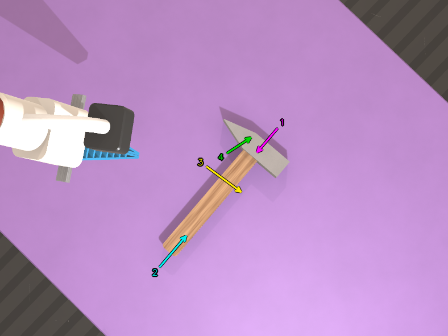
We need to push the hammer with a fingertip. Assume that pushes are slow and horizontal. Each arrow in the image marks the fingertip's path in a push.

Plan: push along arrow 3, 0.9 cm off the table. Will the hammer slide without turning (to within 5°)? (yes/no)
no
